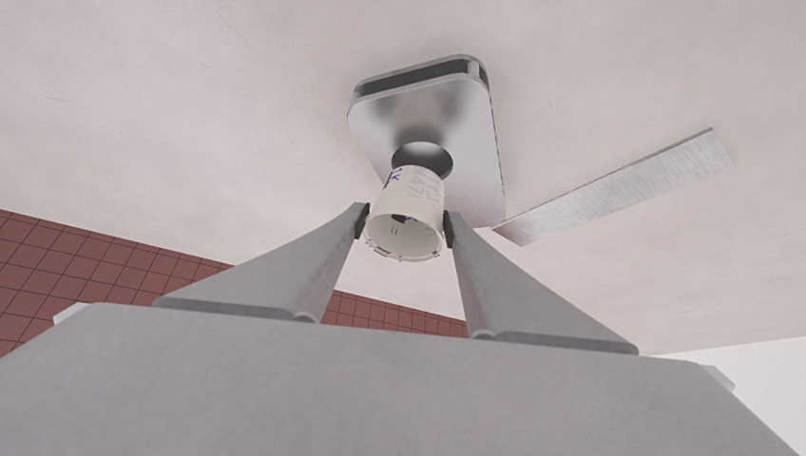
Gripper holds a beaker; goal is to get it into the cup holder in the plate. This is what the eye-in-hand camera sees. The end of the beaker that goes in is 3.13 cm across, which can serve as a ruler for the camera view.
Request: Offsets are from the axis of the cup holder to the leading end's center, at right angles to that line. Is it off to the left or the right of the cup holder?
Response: left
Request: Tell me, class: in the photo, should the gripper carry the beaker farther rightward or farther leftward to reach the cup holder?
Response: It should carry it farther rightward.
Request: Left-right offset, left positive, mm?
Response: 2.5 mm
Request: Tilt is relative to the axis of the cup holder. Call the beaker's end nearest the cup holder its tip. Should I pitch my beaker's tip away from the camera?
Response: No.
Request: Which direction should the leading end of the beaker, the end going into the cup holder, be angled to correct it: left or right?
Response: left
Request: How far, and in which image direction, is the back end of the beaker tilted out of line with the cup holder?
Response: 7° to the left
